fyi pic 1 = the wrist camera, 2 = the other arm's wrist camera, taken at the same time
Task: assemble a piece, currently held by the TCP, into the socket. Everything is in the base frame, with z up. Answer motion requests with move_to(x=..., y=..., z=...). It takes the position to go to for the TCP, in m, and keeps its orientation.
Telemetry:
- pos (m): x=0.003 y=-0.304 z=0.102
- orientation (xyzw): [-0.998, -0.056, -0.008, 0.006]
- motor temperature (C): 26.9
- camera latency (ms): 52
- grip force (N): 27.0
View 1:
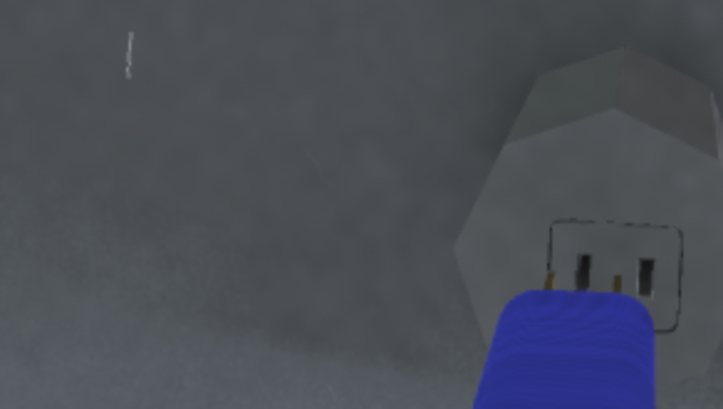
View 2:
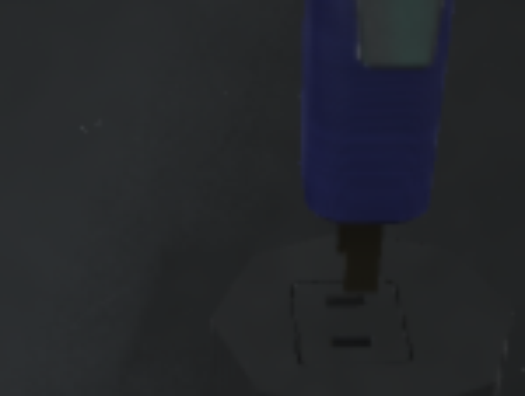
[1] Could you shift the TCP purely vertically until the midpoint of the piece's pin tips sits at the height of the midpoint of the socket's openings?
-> move_to(x=0.003, y=-0.304, z=0.094)
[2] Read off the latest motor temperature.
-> 26.9 C
